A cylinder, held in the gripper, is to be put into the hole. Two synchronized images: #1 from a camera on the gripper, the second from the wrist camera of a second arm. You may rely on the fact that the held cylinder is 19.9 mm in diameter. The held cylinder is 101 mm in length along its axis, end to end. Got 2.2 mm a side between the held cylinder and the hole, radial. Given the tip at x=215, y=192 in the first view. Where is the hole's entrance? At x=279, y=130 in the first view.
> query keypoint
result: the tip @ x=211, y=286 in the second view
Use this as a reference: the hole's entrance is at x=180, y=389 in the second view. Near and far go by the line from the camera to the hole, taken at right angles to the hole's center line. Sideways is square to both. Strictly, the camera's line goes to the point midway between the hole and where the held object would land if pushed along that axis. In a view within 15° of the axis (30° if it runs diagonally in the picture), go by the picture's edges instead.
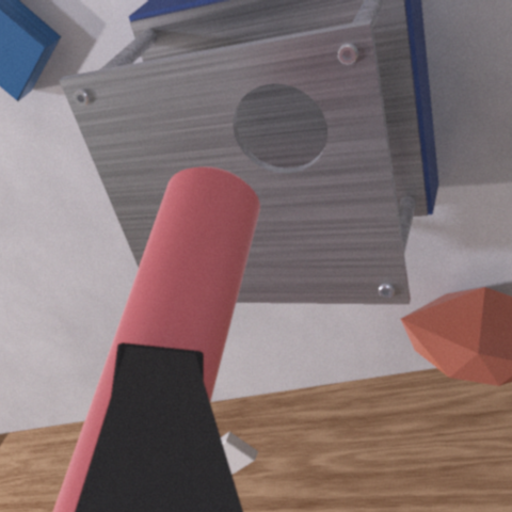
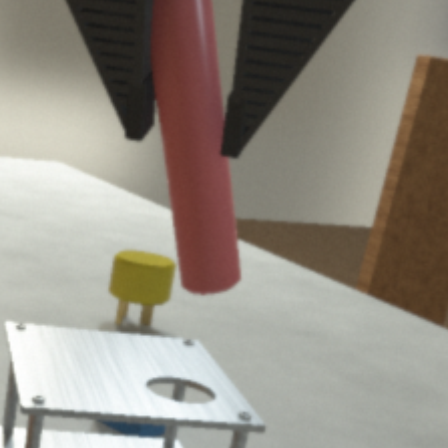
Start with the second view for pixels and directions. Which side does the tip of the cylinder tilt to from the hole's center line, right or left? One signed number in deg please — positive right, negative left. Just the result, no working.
17

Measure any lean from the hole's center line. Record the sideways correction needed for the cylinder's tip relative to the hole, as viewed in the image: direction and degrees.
Left, 17°

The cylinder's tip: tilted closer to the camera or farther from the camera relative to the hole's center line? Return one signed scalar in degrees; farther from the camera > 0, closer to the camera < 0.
6

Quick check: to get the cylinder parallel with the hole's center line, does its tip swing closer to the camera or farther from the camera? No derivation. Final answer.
closer

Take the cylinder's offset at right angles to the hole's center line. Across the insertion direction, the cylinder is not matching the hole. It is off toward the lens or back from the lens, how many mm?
Back from the lens, 4 mm.

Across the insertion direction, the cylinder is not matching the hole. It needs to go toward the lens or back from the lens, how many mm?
Toward the lens, 4 mm.

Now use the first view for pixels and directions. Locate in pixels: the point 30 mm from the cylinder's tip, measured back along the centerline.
x=178, y=315

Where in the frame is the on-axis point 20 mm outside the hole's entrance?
x=255, y=170

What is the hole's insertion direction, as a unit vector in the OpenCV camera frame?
[0.36, -0.63, 0.69]

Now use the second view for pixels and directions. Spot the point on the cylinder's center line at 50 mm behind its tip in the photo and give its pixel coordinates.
x=193, y=133

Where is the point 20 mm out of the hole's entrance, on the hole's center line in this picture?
x=191, y=334

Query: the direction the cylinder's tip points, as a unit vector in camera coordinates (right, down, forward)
[0.18, 0.90, 0.39]

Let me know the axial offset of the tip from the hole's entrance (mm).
36 mm

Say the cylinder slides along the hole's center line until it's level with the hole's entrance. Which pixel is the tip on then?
x=191, y=387

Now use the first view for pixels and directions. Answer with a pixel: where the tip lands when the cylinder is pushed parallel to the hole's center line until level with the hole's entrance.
x=264, y=115

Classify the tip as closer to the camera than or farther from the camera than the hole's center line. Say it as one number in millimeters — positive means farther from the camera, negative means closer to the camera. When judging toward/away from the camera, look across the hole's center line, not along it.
-1

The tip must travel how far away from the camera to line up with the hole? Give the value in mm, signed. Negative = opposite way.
1
